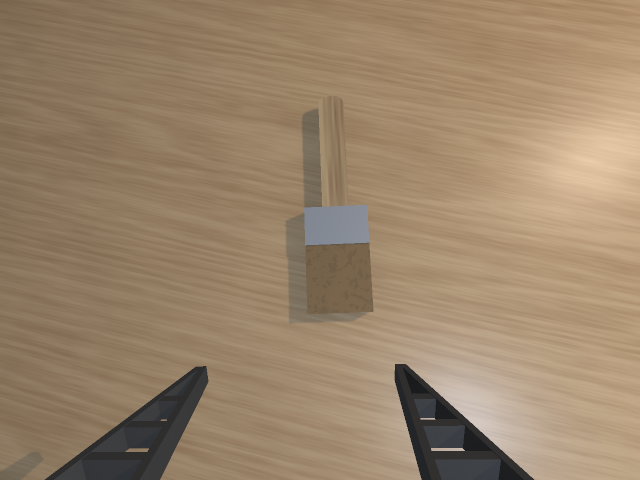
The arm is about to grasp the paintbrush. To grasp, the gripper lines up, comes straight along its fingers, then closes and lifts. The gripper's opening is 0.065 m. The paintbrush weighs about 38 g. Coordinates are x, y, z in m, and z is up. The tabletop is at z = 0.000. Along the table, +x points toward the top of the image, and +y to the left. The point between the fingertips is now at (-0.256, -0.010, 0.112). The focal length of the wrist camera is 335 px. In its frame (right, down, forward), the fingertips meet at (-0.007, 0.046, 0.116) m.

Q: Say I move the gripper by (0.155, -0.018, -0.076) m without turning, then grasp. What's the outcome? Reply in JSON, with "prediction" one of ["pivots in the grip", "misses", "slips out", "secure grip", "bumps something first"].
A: {"prediction": "misses"}

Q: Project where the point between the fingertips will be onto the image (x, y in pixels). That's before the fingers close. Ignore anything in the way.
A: (342, 94)

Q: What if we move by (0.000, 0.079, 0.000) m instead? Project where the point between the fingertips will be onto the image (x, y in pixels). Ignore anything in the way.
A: (77, 371)

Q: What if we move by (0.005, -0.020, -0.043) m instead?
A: (351, 343)

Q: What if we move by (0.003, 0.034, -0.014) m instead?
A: (217, 355)

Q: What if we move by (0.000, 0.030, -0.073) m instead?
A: (258, 343)

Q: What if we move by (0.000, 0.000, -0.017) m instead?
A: (304, 363)

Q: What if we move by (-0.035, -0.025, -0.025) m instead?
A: (367, 451)

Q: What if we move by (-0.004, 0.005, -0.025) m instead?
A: (294, 368)
